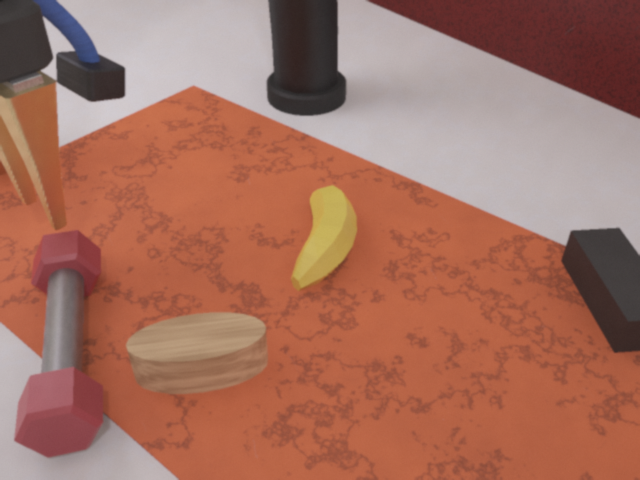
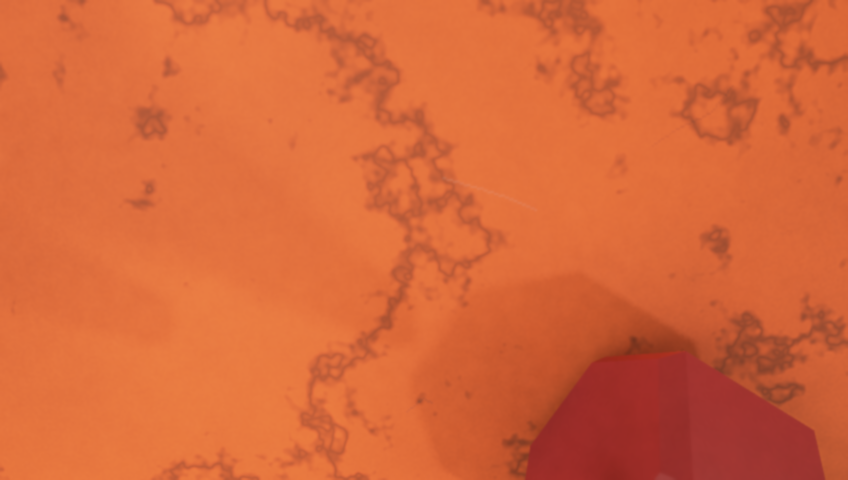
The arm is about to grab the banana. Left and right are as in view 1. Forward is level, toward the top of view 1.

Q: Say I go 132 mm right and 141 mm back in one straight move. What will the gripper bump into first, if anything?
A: The dumbbell
